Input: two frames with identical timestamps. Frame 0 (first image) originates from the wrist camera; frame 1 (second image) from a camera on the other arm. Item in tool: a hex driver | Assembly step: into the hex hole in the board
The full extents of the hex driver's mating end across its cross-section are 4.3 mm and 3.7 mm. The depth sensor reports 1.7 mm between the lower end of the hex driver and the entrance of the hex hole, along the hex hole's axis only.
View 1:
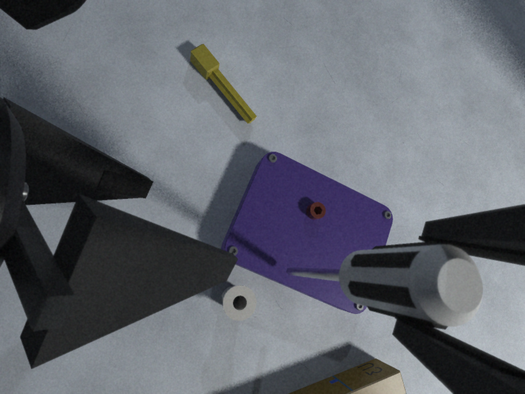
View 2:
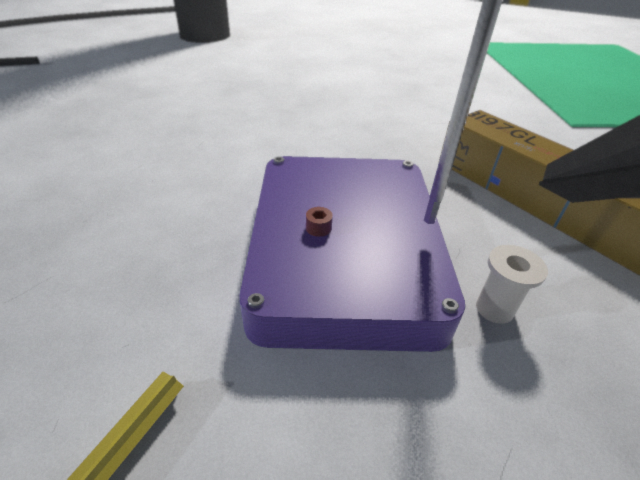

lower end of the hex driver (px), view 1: (289, 271)
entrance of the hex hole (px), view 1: (318, 210)
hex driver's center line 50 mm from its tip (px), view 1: (327, 274)
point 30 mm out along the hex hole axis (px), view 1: (343, 202)
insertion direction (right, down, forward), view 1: [-0.25, 0.17, 0.95]
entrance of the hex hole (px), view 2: (319, 214)
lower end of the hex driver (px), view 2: (429, 220)
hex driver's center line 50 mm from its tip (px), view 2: (471, 75)
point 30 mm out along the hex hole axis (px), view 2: (322, 137)
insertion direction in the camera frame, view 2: [-0.03, 0.74, 0.67]
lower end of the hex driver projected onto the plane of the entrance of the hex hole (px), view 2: (428, 224)
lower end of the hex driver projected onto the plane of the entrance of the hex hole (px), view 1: (288, 270)
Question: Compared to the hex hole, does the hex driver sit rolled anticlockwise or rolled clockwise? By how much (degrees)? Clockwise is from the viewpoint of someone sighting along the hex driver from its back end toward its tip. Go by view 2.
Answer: Can't tell exactly from this view: somewhere between 14.0 deg clockwise and 16.0 deg anticlockwise. A closer look or another angle would help.
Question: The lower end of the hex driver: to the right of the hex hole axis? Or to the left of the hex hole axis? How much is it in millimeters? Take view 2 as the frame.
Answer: right, 38.2 mm
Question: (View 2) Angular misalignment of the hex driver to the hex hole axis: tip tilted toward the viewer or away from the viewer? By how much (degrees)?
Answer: away, 1.9 deg
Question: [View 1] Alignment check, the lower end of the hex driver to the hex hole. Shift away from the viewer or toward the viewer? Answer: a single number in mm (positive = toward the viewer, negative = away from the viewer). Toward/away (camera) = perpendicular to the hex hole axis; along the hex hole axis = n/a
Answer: -22.5
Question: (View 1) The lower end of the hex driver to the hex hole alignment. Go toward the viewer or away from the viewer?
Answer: away
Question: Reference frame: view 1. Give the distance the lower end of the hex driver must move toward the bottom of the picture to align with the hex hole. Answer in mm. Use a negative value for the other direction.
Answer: -31.0
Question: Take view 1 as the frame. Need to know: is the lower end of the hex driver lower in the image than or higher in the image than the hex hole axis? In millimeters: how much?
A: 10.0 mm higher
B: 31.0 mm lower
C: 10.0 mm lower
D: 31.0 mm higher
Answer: B
